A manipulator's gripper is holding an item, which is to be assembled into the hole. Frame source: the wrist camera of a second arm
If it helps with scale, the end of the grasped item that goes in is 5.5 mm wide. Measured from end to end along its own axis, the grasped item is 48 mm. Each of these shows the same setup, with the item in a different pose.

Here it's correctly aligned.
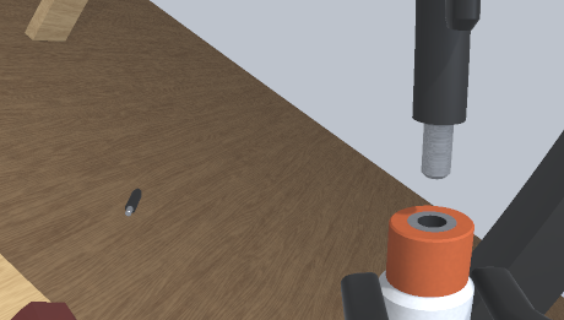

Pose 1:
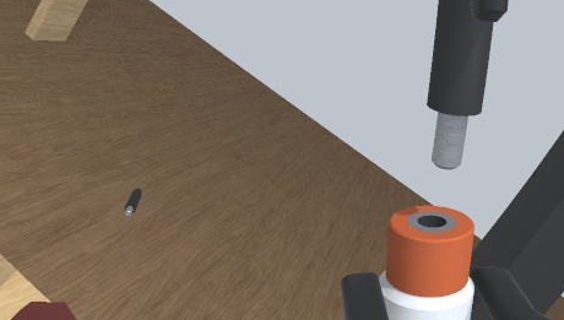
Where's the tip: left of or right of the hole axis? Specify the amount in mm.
2 mm right
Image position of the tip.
(445, 165)
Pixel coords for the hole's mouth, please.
(432, 221)
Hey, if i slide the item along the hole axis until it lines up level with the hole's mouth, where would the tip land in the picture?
(440, 225)
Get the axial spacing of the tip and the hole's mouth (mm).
12

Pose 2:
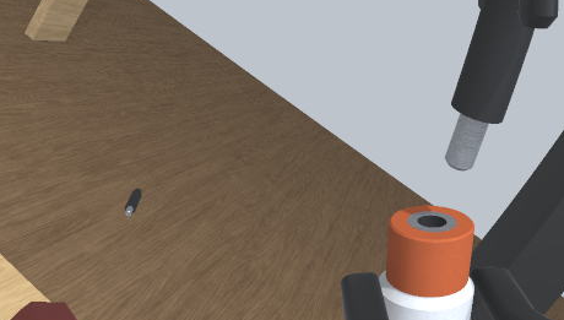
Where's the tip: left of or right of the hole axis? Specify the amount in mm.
4 mm right
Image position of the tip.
(457, 165)
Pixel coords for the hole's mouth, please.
(432, 221)
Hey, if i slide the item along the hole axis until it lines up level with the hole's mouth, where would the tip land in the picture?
(452, 224)
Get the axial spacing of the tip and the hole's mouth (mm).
12

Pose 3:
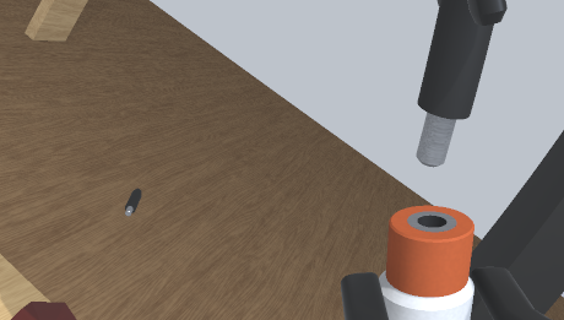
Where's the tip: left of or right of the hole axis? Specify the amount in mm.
1 mm left
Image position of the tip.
(429, 161)
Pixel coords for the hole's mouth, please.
(432, 221)
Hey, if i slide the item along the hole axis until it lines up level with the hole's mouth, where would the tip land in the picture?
(425, 220)
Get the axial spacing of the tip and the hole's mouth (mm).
12

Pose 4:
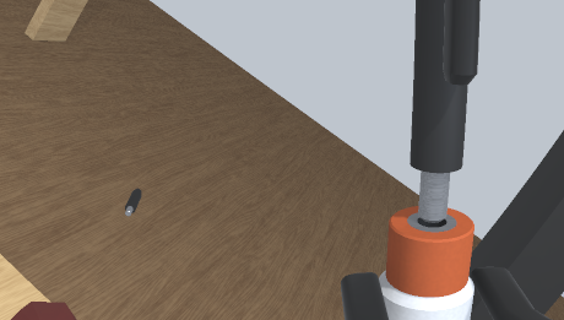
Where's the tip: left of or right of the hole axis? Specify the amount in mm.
0 mm
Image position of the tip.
(432, 218)
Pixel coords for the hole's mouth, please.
(432, 221)
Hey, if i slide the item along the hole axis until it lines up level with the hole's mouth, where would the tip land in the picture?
(431, 221)
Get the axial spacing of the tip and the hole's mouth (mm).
1

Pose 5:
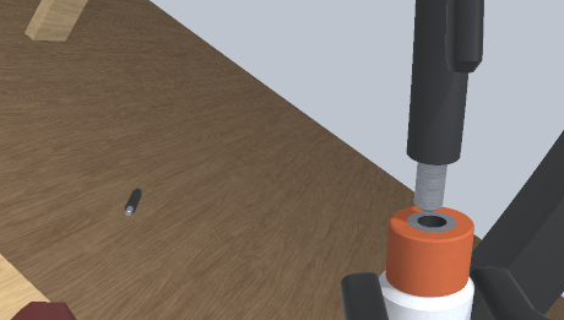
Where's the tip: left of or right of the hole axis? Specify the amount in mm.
1 mm left
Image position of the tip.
(427, 206)
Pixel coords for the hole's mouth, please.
(432, 221)
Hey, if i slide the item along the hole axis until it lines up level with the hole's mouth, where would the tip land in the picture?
(426, 222)
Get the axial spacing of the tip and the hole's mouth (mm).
3

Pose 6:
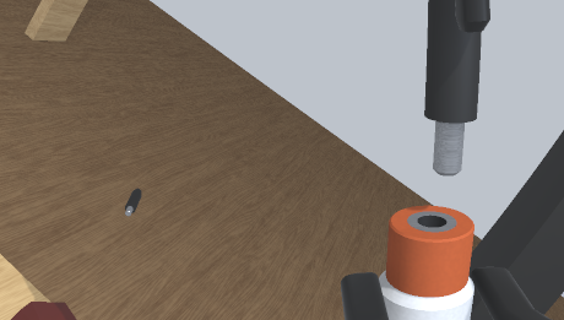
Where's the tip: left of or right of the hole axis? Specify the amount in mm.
2 mm right
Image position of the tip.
(446, 172)
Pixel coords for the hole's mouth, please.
(432, 221)
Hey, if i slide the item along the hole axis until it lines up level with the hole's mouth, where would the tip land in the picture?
(443, 216)
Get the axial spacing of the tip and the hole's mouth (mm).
9

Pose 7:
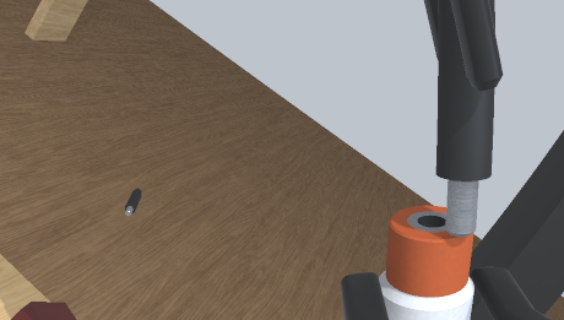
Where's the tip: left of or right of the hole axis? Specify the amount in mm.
5 mm right
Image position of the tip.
(460, 233)
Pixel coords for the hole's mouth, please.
(432, 221)
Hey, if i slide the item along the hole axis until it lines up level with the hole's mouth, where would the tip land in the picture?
(459, 237)
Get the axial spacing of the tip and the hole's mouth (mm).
1
